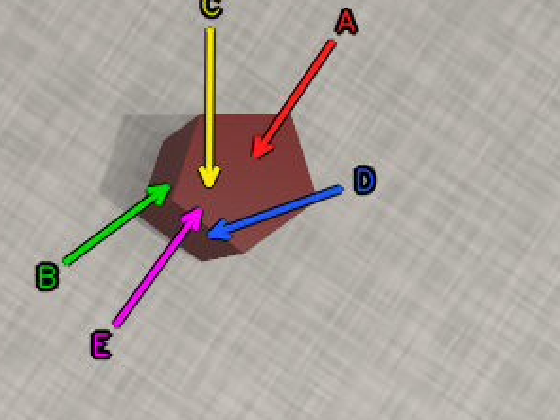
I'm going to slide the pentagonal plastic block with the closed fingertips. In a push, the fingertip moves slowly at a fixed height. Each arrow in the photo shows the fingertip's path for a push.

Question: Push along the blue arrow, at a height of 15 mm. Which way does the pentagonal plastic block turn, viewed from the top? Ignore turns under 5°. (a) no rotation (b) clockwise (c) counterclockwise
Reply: b
